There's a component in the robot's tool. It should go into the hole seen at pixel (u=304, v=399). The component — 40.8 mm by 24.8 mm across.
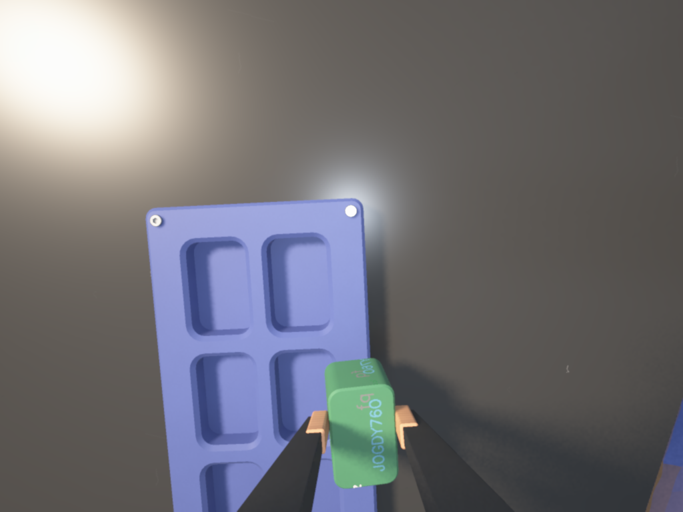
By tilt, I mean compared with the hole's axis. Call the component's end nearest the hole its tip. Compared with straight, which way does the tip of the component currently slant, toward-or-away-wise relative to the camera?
Toward the camera

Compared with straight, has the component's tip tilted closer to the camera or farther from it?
Closer to the camera.

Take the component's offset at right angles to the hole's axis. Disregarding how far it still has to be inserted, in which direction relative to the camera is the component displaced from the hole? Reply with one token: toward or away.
toward

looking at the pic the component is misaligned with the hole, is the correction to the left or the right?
to the left

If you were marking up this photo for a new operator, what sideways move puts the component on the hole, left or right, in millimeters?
Left, 22 mm

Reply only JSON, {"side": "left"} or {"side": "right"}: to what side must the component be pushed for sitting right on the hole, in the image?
{"side": "left"}

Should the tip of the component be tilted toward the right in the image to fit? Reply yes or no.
yes

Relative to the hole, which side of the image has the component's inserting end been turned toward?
Left

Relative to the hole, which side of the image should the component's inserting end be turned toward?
Right
